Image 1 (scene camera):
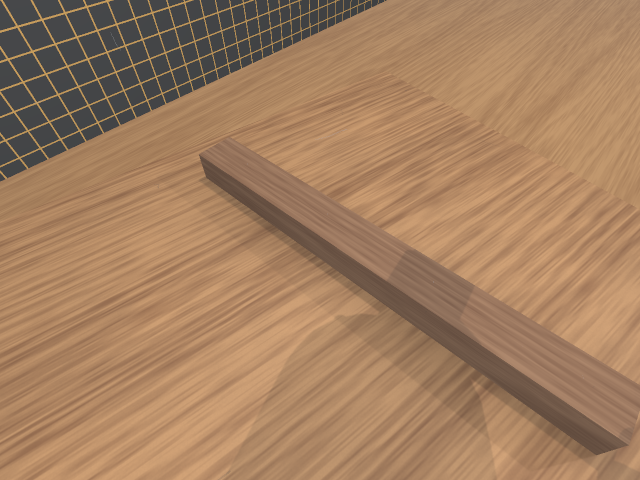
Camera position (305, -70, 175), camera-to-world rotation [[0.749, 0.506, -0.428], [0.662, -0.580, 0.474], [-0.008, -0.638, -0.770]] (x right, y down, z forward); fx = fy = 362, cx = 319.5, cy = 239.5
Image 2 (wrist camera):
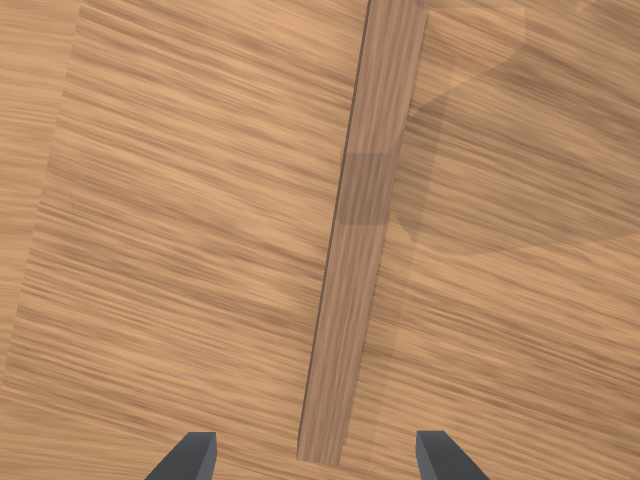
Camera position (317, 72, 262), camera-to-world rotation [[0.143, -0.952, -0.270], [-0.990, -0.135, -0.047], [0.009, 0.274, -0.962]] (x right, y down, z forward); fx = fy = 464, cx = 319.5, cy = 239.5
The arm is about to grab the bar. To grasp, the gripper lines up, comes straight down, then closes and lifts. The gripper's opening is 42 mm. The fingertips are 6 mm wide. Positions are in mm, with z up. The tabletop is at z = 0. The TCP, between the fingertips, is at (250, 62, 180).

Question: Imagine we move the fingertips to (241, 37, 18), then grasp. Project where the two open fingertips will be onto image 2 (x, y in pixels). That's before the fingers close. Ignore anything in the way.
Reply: (320, 258) and (396, 258)

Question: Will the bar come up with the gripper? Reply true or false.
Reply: true
